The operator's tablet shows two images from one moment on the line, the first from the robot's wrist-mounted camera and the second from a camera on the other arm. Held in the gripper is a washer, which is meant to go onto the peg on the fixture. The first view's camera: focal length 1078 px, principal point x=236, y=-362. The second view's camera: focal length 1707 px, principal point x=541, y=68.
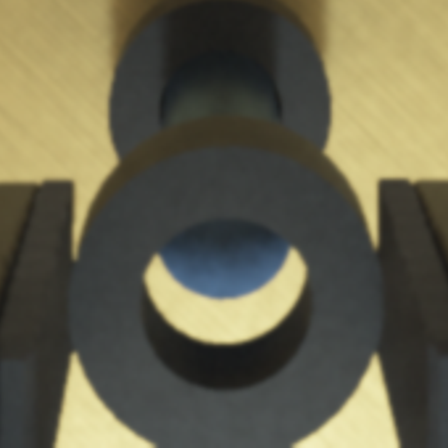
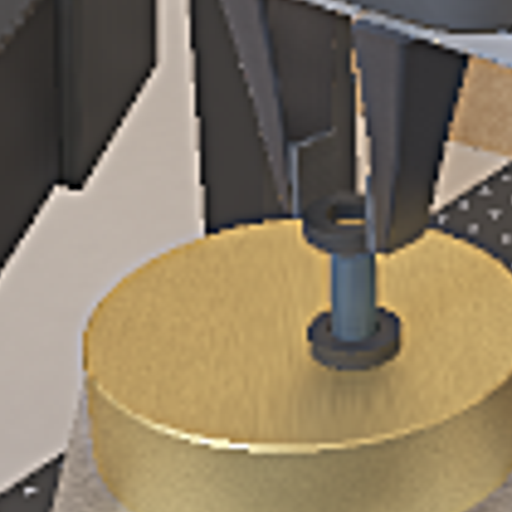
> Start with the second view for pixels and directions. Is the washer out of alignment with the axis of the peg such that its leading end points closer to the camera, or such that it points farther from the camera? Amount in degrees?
Closer, 0.1°
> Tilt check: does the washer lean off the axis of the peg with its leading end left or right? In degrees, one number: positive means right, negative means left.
0.1
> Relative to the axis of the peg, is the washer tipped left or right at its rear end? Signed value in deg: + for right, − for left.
-0.1
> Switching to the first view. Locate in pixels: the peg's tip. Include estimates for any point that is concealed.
x=224, y=229
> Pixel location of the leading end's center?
x=225, y=261
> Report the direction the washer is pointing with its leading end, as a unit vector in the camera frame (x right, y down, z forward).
[-0.03, -0.01, 1.00]
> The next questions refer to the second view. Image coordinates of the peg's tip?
x=352, y=249
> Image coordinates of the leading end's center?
x=351, y=233
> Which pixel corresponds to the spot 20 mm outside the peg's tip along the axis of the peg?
x=348, y=157
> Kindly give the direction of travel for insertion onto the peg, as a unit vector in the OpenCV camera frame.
[-0.01, 0.93, 0.38]
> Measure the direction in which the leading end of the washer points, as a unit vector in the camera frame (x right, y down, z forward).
[-0.01, 0.93, 0.37]
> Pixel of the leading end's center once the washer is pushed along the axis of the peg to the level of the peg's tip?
x=352, y=249
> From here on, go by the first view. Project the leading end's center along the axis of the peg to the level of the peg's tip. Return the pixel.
x=224, y=229
